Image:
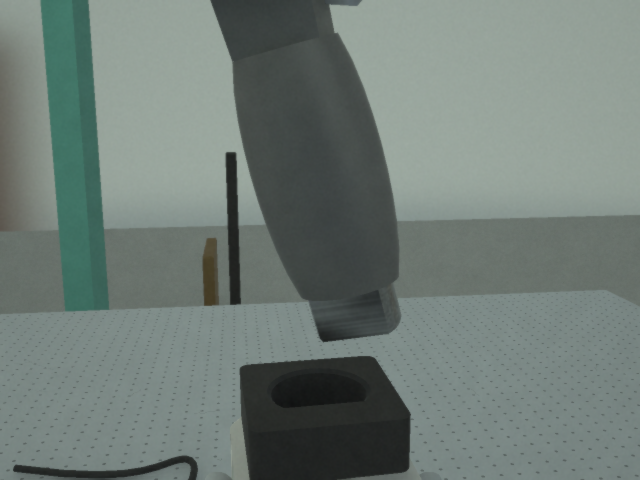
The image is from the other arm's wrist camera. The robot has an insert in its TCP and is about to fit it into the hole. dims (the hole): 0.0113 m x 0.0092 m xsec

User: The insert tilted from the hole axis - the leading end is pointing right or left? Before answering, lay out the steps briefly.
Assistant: Leading end at (360, 327)
30 mm back along its center line: (290, 68)
If it were straight, that would be at (362, 58)
The difference has a component of 72.6 px left
At about 9.54 px/mm, that's 72.6 / 9.54 = 7.6 mm
Its tail end leans asin(7.6 / 30) = 15° that way, so its leading end points right
Final answer: right
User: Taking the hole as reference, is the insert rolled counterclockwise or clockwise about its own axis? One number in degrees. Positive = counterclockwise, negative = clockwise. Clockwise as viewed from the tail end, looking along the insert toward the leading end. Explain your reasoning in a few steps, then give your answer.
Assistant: Across its leading end, its midline runs from (322, 332) to (399, 322)
Matched to the hole, that would run from (321, 340) to (398, 315)
So it's rolled about 26° clockwise
Final answer: -26
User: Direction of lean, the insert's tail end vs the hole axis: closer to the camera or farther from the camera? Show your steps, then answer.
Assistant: If it were straight, the insert would be seen about 70° from end-on
It's seen about 68° from end-on
Its tail end leans 70 - 68 = 2° closer to the camera, so its leading end points farther from the camera
Final answer: closer
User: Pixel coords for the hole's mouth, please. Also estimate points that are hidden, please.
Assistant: (318, 389)
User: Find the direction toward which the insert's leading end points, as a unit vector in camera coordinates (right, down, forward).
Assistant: [0.26, 0.93, 0.25]
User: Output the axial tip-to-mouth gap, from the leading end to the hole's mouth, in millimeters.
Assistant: 7.7 mm
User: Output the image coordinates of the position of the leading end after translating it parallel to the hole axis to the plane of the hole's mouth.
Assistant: (359, 389)
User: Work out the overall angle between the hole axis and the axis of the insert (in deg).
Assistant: 15°
